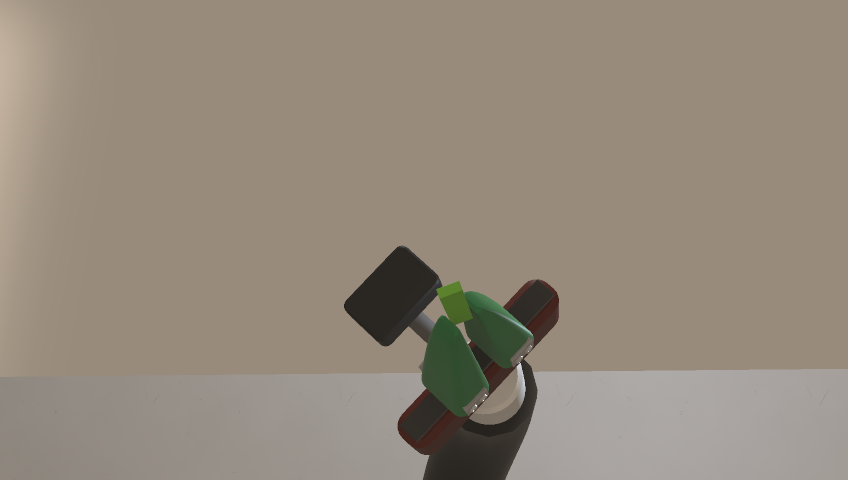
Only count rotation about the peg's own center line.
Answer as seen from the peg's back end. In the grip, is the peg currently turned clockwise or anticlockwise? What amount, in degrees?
anticlockwise, 27 degrees
